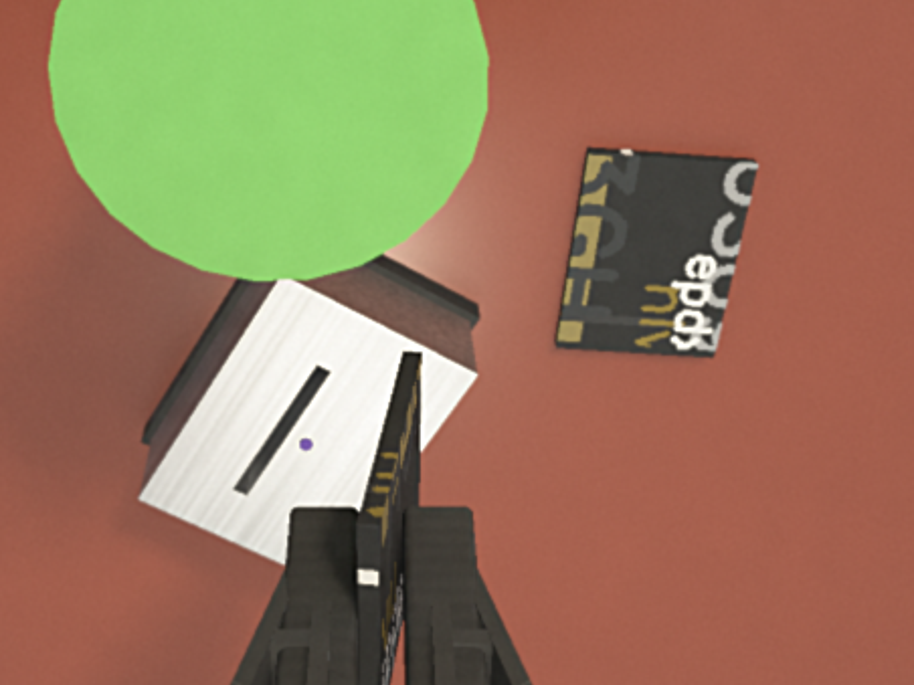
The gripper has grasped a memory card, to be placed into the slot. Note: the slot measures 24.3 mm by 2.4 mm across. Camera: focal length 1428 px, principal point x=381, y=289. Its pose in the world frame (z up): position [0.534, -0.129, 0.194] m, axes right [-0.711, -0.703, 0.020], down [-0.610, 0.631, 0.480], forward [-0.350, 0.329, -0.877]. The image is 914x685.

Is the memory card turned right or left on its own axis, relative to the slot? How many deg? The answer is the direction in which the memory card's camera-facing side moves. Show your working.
Across its leading end, its midline runs from x=401, y=445 to x=420, y=447
Matched to the slot, that would run from x=403, y=441 to x=419, y=451
So it's rolled about 31° left
Answer: Left, 31°
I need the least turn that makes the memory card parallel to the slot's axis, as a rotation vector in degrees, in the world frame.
[4, -8, 0]
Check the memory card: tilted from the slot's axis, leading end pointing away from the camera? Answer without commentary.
Yes
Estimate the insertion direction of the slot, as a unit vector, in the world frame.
[0.00, 0.00, -1.00]
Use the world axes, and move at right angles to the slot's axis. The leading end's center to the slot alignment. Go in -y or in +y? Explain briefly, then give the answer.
Move right ≈ -16.0 mm, along [-0.73, -0.69, 0.00]
Move away from the camera ≈ 23.3 mm, along [-0.69, 0.73, 0.00]
y: -16.0 × -0.69 + 23.3 × 0.73 = 28.0 mm
Answer: +y
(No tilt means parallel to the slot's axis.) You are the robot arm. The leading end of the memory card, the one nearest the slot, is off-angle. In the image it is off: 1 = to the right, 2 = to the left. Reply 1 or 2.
1
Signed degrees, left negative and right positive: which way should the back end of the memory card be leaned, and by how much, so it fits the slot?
+9°
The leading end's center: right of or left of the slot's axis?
Right
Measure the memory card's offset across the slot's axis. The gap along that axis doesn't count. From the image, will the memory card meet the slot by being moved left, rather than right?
Yes
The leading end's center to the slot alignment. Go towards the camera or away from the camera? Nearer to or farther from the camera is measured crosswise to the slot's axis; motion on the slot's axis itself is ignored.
Away
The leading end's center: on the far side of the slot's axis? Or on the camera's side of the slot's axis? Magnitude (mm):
Camera's side, 23.3 mm
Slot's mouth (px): x=281, y=431
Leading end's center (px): x=411, y=446
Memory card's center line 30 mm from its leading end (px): x=371, y=622
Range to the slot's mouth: 20.1 cm
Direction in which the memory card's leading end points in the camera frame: [0.14, -0.43, 0.89]
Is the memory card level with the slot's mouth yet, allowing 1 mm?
No
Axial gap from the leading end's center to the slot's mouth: 36.7 mm
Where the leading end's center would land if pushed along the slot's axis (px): x=400, y=286
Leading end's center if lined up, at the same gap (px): x=268, y=609
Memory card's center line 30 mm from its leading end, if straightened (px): x=424, y=636
